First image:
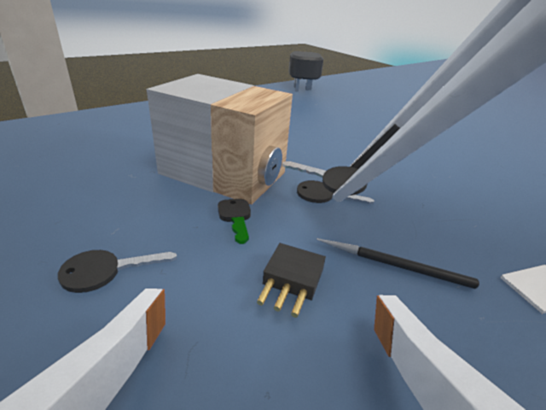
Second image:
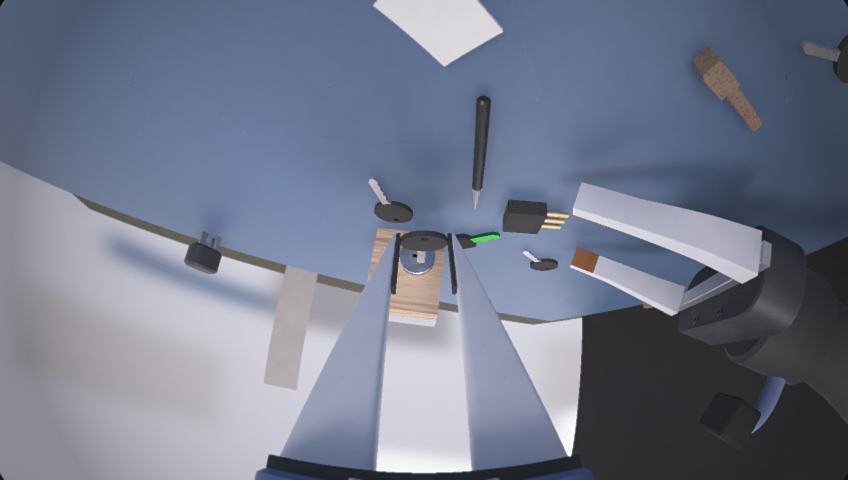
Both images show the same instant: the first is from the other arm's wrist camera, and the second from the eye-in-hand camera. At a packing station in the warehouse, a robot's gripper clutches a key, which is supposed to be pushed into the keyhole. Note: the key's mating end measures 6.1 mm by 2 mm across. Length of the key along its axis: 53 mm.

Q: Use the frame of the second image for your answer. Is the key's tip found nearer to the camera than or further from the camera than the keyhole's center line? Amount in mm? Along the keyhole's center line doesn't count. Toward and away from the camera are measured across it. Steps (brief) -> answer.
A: The second image: tip at (421, 261), keyhole at (417, 256)
The first image: tip at (283, 163), keyhole at (274, 166)
Let g be the gap along the axis, d the offset away from the second image's camera, and s the offset to the right in the second image
s ≈ 2.9 mm
In the second image it looks -3.9 mm out along the axis: 0.33 g + 0.94 d - 0.02 s = -3.9
In the first image it looks 4.7 mm out along the axis: 0.93 g + 0.23 d - 0.28 s = 4.7
Solving: g = 7.6 mm, d = -6.8 mm
So: 6.8 mm nearer

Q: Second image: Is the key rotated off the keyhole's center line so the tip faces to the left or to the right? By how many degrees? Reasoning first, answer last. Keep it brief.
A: Tip at (421, 261)
50 mm back along its center line: (424, 235)
If it were straight, that would be at (420, 231)
The difference has a component of 3.7 px to the right
At about 1.93 px/mm, that's 3.7 / 1.93 = 1.9 mm
Its tail end leans asin(1.9 / 50) = 2° that way, so its tip points to the left
So: 2° left

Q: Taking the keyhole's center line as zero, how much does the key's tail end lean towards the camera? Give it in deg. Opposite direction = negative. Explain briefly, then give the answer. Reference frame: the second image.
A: If it were straight, the key would be seen about 18° from end-on
It's seen about 16° from end-on
Its tail end leans 18 - 16 = 2° nearer to the camera, so its tip points further from the camera
So: 2
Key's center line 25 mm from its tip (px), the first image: (320, 173)
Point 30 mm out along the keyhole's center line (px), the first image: (317, 179)
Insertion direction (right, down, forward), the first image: [-0.90, -0.30, 0.33]
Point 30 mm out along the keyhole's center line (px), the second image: (416, 239)
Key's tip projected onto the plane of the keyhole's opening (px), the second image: (421, 264)
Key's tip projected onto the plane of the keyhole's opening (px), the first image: (272, 160)

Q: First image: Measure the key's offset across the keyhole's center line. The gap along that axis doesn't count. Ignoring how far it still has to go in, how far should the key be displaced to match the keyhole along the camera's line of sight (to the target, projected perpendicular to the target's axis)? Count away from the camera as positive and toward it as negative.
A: +6.5 mm

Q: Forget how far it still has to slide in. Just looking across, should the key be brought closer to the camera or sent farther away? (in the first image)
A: farther away
